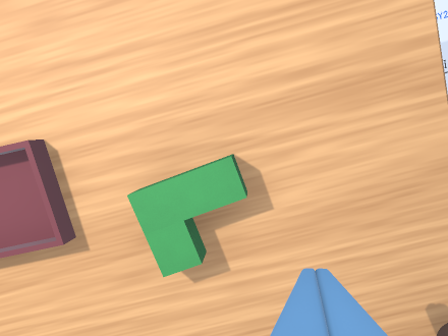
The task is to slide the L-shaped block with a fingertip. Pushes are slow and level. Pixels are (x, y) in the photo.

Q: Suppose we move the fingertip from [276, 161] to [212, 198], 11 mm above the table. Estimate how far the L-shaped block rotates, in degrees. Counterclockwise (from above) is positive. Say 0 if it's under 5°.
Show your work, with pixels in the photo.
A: In the photo, it goes mostly left.
The center of mass is at [186, 208].
The push's line passes through the center of mass.
Pushing left, through the center of mass, slides it with almost no turn.
Answer: 0
